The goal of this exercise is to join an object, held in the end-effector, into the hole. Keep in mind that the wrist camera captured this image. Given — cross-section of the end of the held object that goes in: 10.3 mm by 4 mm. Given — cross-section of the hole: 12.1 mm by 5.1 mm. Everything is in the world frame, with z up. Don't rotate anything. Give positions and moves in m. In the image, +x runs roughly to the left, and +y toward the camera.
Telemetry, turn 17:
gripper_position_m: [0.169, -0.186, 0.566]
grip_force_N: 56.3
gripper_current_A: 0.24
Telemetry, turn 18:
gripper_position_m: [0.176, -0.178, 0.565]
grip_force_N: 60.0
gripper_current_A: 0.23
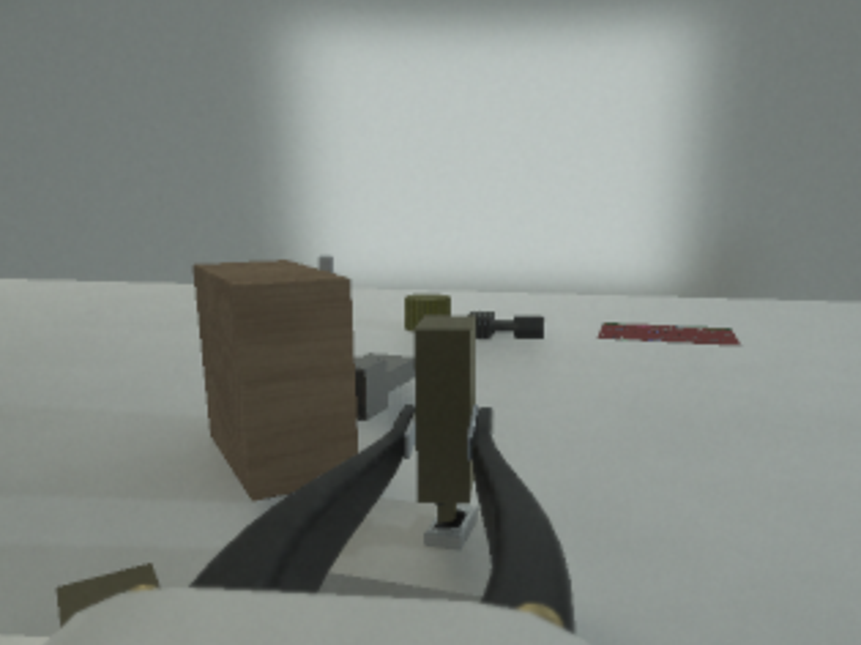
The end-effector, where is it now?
[0.176, -0.178, 0.565]
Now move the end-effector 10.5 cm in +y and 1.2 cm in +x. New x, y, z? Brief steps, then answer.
Now at [0.176, -0.178, 0.565]
Move by [0.012, 0.105, 0.000]
x: 0.176 + 0.012 = 0.188
y: -0.178 + 0.105 = -0.073
z: 0.565 + 0.000 = 0.565
Final answer: [0.188, -0.073, 0.565]
